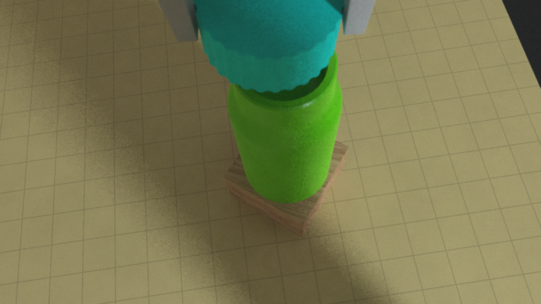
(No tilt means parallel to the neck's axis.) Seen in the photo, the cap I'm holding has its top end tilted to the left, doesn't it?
No

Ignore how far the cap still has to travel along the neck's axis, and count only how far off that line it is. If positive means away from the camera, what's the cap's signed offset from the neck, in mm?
+1.6 mm

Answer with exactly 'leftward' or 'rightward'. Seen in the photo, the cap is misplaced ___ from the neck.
leftward

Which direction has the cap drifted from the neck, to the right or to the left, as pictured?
It has drifted to the left.
